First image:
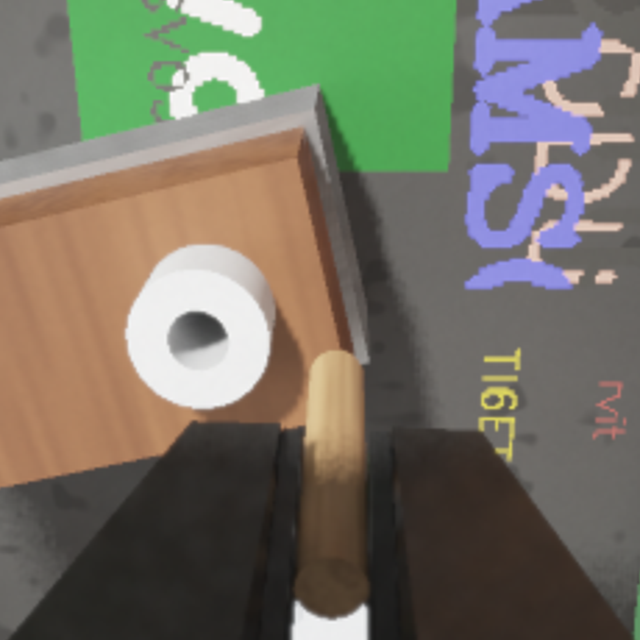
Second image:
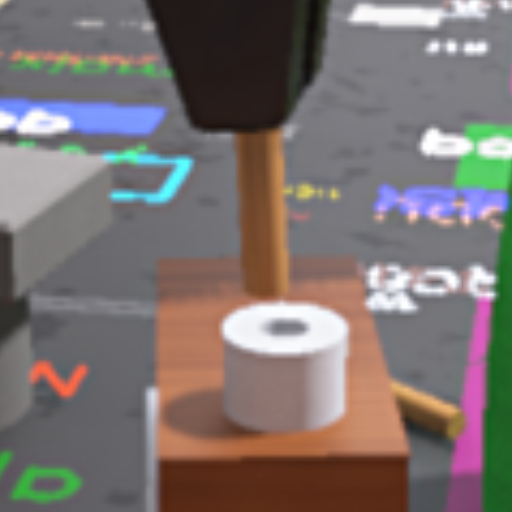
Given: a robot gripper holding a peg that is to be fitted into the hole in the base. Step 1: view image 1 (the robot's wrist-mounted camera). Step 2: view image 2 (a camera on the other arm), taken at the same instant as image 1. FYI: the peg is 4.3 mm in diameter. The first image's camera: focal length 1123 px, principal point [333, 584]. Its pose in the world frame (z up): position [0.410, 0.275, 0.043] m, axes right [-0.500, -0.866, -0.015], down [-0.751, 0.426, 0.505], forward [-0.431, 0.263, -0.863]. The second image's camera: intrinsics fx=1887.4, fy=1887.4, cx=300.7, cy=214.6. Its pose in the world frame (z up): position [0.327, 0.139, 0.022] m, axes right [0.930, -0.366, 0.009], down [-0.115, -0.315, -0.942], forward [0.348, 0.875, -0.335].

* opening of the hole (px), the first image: [198, 341]
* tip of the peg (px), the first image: [336, 375]
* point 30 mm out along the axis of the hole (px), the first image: [142, 490]
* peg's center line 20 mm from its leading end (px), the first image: [333, 495]
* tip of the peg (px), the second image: [266, 289]
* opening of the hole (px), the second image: [284, 327]
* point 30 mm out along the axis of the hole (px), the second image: [286, 36]
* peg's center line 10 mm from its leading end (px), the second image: [260, 187]
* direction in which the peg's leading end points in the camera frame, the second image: [0.04, 0.94, 0.33]
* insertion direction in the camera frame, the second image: [-0.01, 0.94, 0.34]
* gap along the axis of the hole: 9.0 mm
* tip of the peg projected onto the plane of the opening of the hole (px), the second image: [265, 377]
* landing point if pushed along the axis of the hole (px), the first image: [338, 339]
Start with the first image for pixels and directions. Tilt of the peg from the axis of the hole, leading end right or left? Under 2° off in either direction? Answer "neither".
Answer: neither
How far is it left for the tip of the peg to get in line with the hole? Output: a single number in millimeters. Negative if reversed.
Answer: 11.8
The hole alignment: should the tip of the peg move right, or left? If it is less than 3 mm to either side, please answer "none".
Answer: left
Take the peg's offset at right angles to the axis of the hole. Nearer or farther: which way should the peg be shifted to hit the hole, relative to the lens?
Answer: Farther
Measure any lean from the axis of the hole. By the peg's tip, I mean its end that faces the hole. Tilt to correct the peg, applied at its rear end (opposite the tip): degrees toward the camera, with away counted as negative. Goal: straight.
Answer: 3°
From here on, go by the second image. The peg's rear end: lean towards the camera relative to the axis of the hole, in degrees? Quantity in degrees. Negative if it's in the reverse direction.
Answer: 0
